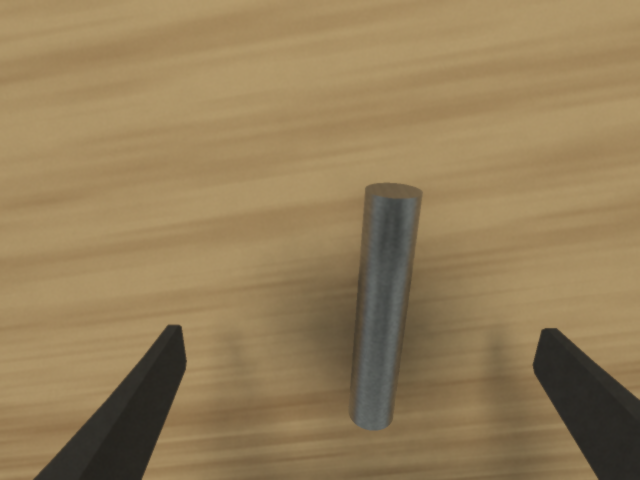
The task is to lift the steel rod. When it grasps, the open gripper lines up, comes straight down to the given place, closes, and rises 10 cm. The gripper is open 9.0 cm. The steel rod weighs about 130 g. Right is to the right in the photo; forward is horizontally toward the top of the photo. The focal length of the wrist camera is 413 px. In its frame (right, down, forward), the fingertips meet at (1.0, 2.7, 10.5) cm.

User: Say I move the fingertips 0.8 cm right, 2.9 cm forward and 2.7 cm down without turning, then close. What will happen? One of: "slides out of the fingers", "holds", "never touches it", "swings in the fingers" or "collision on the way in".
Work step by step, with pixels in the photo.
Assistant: Open fingertips: (227, 202) and (539, 205)
Their height above the table: 0.8 cm
Way in: clear.
The fingers overlap it by 0.9 cm from their tips.
Width at the pads: 1.6 cm
Once gripped, the pads press on it head-on.
Weight: about 130 g
Center of mass: (380, 314), 3.7 cm horizontally from the middle of where it's gripped
The pads can hold that.
Answer: holds

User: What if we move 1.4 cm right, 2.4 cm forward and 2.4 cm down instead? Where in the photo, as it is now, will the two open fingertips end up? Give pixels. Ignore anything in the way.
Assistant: (247, 224) and (561, 226)

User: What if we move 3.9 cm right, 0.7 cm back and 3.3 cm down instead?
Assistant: (333, 299) and (602, 301)

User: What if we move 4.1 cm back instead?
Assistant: (202, 458) and (508, 461)
